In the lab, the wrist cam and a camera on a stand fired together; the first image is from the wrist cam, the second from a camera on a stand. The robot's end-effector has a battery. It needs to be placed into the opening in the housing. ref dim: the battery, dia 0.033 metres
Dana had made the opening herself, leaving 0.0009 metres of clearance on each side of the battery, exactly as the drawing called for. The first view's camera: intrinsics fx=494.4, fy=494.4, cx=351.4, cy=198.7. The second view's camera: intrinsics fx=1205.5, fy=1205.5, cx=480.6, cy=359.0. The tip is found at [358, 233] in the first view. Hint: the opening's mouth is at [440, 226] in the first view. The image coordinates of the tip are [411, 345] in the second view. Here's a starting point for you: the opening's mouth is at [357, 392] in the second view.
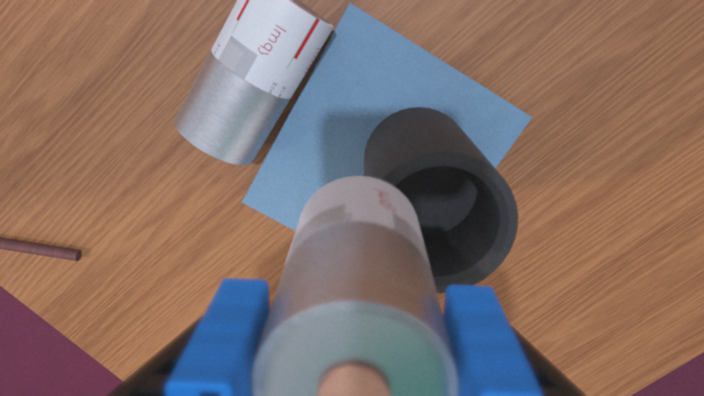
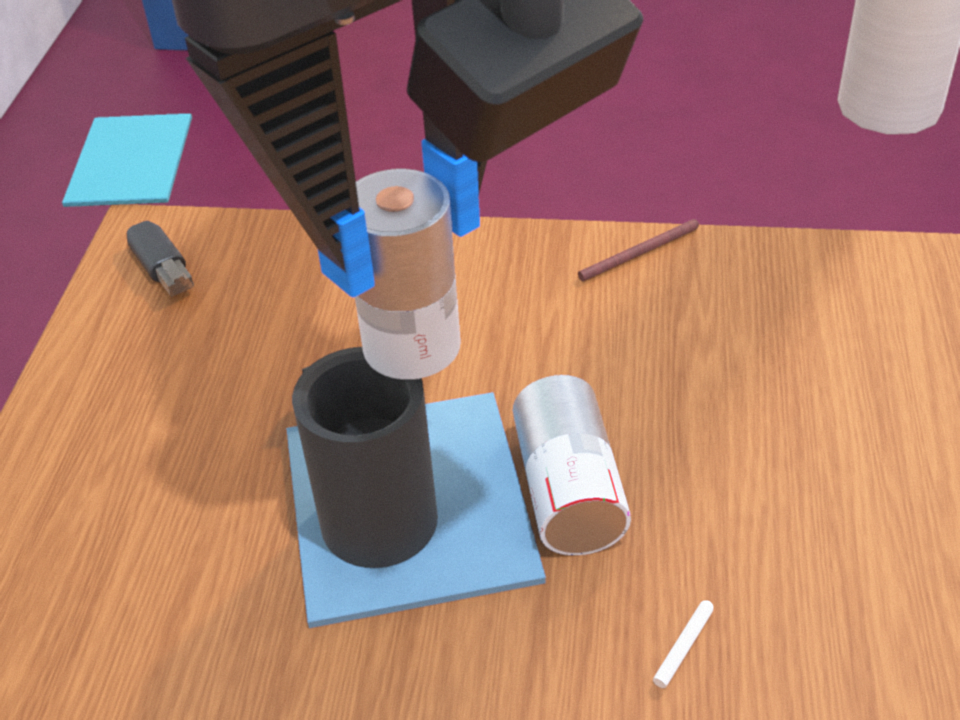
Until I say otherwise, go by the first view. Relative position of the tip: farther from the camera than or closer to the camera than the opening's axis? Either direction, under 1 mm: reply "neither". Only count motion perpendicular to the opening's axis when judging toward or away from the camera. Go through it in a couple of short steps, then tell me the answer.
The first view: tip at [358, 233], opening at [440, 226]
The second view: tip at [411, 345], opening at [357, 392]
Let g be the gap along the axis, d the offset away from the first view's camera, and s the offset to the right in the first view
s ≈ -22.8 mm
In the first view it looks -5.5 mm out along the axis: 0.42 g + 0.89 d + 0.17 s = -5.5
In the second view it looks 12.8 mm out along the axis: 0.7 g + 0.54 d - 0.47 s = 12.8
Solving: g = 6.9 mm, d = -5.1 mm
Answer: Closer
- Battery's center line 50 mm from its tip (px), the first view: [355, 348]
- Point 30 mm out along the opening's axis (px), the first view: [459, 278]
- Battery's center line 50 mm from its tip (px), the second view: [398, 229]
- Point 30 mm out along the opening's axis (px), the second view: [347, 327]
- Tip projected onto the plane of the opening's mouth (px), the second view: [413, 359]
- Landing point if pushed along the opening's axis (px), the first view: [358, 223]
